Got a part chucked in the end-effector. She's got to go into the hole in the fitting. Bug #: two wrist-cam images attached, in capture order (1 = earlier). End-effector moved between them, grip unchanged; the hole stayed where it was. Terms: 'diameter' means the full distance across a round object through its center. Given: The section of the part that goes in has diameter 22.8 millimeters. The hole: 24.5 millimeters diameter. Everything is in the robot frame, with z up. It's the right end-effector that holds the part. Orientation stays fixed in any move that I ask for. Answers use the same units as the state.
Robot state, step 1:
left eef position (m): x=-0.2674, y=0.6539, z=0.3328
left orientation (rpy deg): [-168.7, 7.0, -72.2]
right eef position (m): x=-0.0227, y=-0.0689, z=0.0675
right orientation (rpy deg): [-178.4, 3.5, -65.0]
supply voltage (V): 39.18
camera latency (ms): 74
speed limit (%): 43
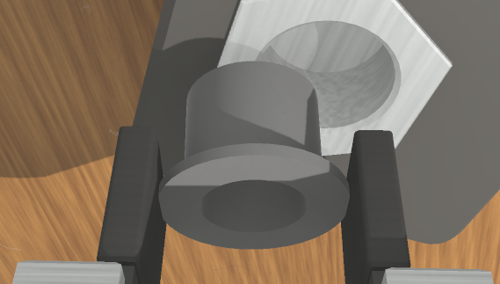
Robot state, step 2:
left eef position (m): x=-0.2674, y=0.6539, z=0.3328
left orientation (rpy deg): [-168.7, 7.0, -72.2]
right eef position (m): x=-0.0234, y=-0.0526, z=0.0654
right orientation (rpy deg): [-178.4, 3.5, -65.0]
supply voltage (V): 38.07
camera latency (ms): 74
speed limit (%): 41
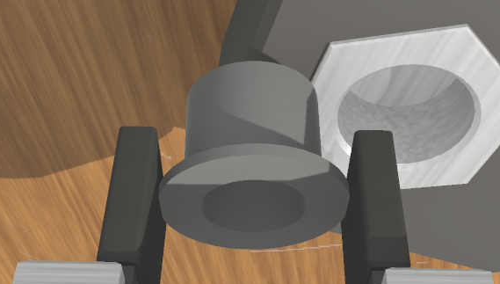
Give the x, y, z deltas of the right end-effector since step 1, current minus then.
x=-0.0007, y=0.0163, z=-0.0021
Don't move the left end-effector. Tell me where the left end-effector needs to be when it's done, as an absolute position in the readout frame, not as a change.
x=-0.2674, y=0.6539, z=0.3328
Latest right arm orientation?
[-178.4, 3.5, -65.0]
